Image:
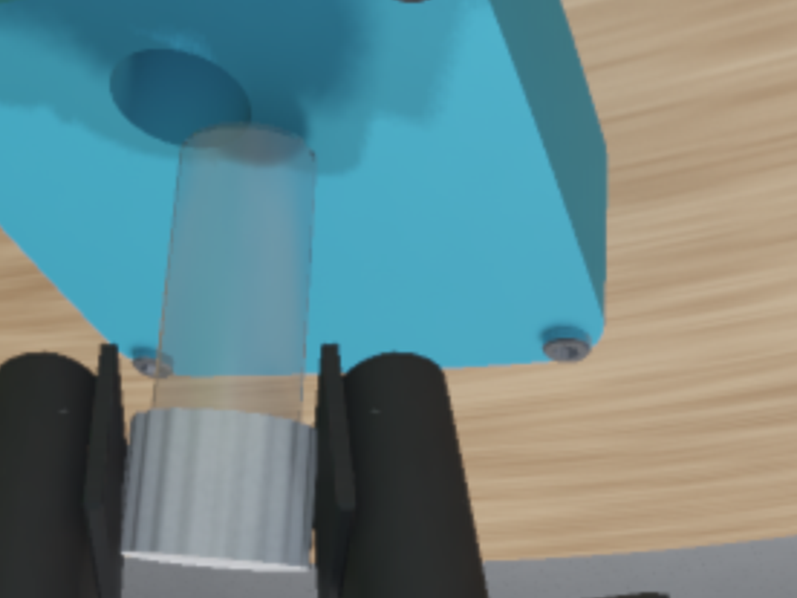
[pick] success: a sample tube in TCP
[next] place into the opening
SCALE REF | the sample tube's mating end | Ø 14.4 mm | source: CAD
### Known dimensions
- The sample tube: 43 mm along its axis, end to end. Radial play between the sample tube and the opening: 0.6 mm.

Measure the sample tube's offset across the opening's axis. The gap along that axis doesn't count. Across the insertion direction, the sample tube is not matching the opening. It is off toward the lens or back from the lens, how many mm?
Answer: Back from the lens, 0.8 mm.
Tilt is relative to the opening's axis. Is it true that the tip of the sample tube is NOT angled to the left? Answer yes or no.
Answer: no
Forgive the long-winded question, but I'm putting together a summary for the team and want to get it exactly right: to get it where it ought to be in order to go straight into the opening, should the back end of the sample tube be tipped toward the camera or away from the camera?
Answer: Toward
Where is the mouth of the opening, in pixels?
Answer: (179,100)
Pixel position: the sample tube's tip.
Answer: (248,149)
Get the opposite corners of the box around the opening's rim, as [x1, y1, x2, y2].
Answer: [110, 48, 251, 148]
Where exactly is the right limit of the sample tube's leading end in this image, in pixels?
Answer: (309,157)
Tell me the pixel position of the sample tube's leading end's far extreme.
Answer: (237,172)
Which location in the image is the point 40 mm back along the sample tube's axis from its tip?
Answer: (215,535)
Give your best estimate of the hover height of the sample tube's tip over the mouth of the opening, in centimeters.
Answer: 0.28 cm
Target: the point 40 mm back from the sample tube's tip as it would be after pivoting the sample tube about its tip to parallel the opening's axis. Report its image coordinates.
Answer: (147,503)
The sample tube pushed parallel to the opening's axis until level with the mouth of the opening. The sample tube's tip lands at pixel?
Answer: (254,129)
